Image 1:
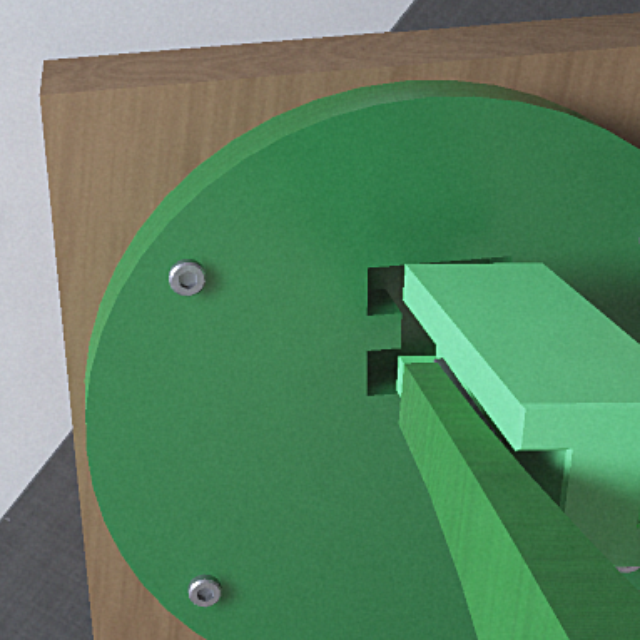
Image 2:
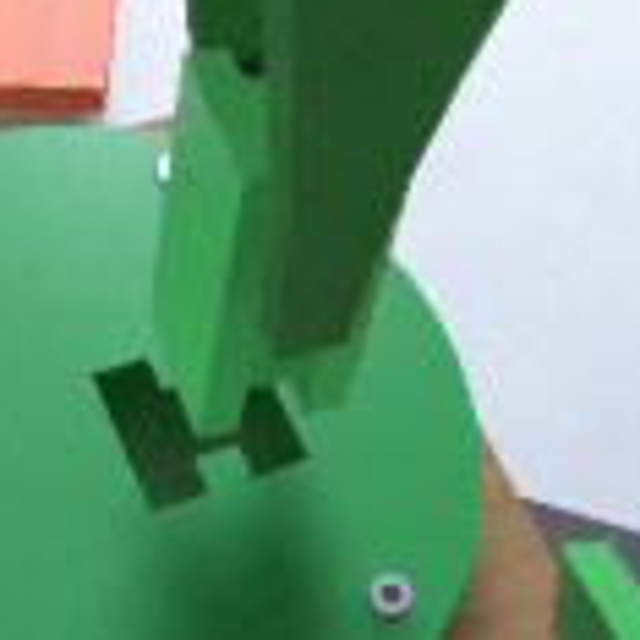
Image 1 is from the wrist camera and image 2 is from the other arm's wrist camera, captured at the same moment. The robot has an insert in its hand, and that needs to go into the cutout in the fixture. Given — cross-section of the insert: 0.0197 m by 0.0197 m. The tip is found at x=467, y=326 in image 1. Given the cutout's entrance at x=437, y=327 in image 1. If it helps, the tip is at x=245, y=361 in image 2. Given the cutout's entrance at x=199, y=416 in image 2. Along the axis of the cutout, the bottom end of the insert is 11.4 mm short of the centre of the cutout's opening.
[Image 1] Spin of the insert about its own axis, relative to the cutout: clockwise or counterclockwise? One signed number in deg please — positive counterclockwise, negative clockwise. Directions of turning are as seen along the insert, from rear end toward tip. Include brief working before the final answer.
Across its tip, its midline runs from x=403, y=327 to x=531, y=326
Matched to the cutout, that would run from x=403, y=331 to x=531, y=321
So it's rolled about 4° clockwise
=> -4
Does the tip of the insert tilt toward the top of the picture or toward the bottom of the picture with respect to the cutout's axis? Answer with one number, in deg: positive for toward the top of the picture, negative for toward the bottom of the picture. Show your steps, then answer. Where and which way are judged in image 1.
Tip at x=467, y=326
30 mm back along its center line: x=543, y=416
If it were straight, that would be at x=547, y=430
The difference has a component of 14.6 px toward the top of the picture
At about 7.29 px/mm, that's 14.6 / 7.29 = 2.0 mm
Its rear end leans asin(2.0 / 30) = 4° that way, so its tip points toward the bottom of the picture
=> -4
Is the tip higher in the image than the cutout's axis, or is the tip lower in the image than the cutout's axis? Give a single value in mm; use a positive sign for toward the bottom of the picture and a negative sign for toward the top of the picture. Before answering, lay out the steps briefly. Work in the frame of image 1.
Tip at x=467, y=326, cutout at x=437, y=327
Gap along the axis ≈ 11.4 mm
Pushed straight in, it lands at x=443, y=295
Its miss has a component of 32.3 px toward the top of the picture
Scale that way ≈ 5.85 px/mm
Offset = 32.3 / 5.85 = 5.5 mm
=> -5.5
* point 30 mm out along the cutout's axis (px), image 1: x=505, y=423
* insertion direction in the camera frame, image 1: [-0.03, -0.35, 0.94]
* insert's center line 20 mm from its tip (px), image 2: x=265, y=263
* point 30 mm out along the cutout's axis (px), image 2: x=210, y=284
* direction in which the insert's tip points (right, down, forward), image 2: [-0.06, 0.58, 0.82]
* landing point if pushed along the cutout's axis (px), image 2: x=239, y=408
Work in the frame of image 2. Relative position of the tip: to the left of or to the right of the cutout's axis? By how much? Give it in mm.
right, 5.2 mm
